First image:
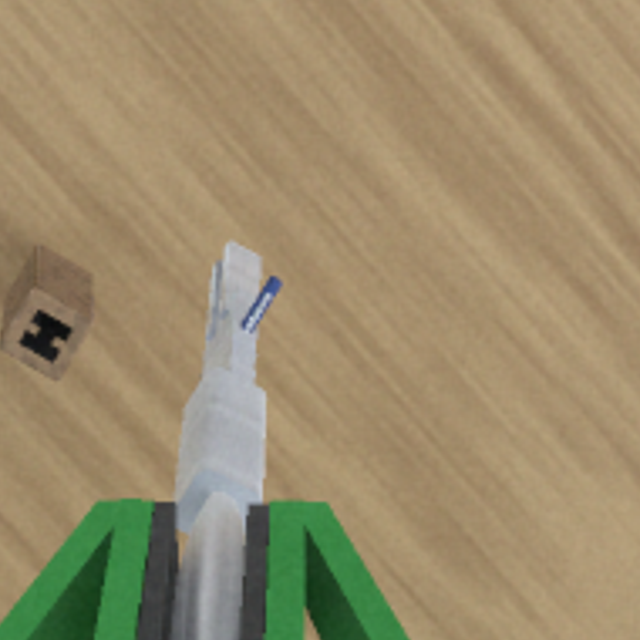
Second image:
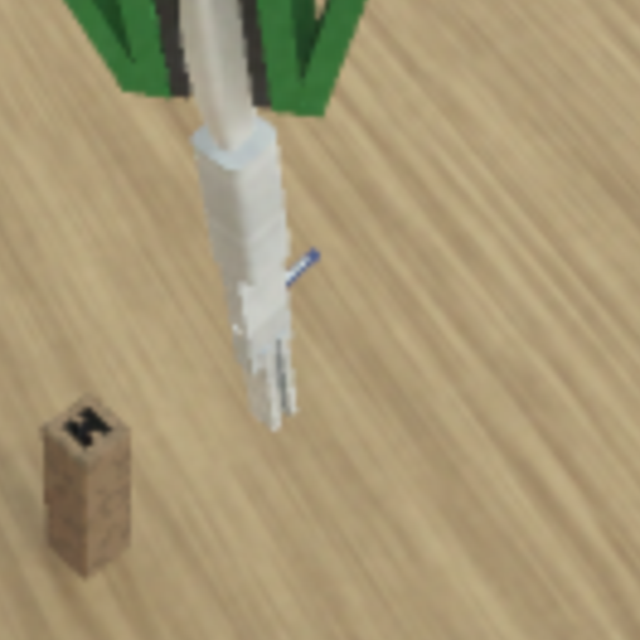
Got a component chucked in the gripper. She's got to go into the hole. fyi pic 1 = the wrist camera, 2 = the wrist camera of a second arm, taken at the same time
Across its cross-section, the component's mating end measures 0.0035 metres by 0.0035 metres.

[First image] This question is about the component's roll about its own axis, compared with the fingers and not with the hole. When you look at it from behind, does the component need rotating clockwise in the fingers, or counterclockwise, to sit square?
counterclockwise

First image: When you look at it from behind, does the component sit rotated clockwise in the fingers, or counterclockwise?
clockwise

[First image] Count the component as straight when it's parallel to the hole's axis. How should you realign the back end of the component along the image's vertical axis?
Tilt it up

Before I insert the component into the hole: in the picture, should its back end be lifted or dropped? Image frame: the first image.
Lifted

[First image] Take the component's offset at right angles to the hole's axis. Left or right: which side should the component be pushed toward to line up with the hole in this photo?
left

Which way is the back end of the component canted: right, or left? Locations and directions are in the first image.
It's canted left.

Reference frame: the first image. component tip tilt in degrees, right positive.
5

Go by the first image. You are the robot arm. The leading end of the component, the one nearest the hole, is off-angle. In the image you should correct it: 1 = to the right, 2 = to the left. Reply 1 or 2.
2

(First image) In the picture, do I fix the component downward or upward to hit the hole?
Fix it downward in the picture.

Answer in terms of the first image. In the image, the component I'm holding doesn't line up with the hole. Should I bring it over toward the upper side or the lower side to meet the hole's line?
lower

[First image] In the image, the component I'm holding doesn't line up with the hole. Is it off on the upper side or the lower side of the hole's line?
upper
